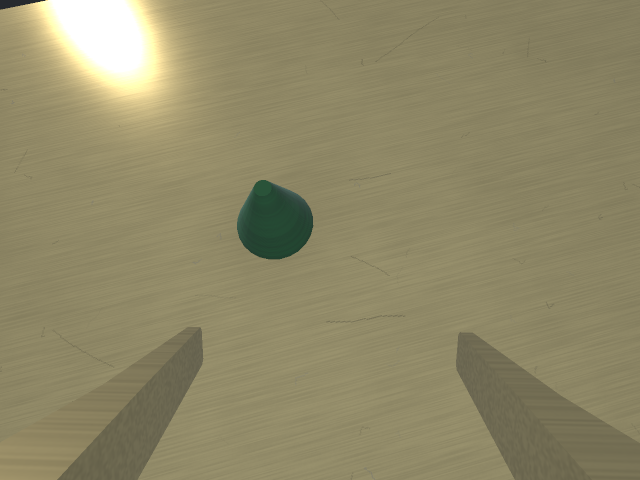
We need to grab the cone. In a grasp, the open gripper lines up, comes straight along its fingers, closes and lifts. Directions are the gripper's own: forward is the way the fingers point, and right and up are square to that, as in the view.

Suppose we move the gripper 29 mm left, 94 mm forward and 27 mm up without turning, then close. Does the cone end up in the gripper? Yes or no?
Yes

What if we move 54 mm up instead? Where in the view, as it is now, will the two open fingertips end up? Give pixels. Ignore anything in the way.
[192, 164] and [472, 167]

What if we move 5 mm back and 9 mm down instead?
[198, 381] and [460, 388]

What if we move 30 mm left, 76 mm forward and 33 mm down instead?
[196, 334] and [346, 337]

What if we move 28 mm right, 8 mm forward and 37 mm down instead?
[295, 435] and [524, 441]

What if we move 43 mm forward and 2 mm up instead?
[236, 292] and [423, 295]

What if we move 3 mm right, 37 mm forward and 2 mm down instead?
[240, 307] and [434, 311]

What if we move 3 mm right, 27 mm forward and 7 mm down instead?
[234, 328] and [440, 332]

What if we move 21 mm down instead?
[205, 406] and [451, 412]
